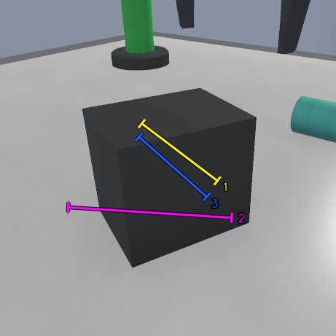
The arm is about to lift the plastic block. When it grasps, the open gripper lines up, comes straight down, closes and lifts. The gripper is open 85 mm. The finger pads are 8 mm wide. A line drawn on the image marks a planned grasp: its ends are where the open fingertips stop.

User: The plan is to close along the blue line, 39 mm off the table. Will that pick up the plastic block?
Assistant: Yes.
